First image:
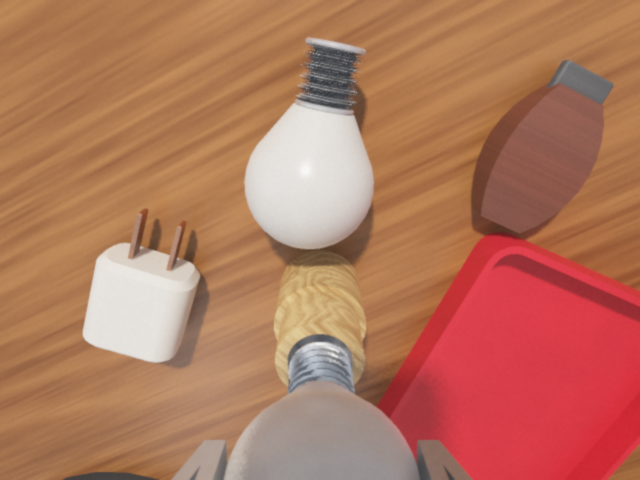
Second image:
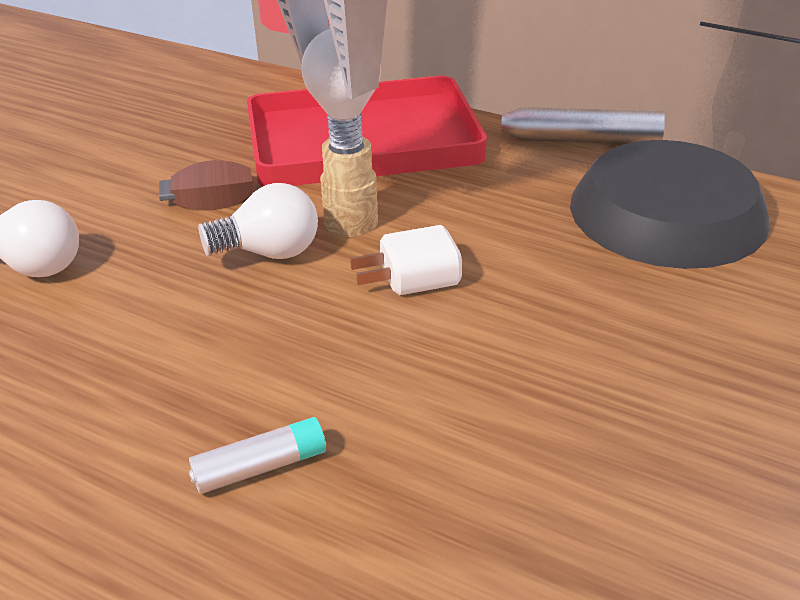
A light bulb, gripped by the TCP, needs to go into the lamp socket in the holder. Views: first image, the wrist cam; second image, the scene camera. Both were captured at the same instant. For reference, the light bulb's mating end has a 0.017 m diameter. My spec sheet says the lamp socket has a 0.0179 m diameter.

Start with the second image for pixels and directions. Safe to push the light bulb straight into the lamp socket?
Yes. It's lined up and straight, so push it straight in.
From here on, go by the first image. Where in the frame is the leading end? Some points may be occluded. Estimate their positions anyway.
[320, 366]
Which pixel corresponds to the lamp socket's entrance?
[320, 362]
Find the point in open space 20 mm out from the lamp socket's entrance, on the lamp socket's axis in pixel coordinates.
[320, 414]
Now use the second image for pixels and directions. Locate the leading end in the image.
[346, 142]
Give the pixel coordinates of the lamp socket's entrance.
[346, 145]
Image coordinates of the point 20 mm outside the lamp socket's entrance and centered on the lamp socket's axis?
[344, 109]
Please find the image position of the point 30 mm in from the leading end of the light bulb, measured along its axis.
[342, 86]
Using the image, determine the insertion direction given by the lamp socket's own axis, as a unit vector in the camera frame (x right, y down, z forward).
[0.02, 0.78, 0.62]
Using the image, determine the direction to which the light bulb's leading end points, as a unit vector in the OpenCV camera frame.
[0.02, 0.79, 0.62]
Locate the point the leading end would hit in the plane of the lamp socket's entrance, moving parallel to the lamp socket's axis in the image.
[346, 145]
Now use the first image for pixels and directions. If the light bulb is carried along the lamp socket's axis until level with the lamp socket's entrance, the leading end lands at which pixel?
[320, 362]
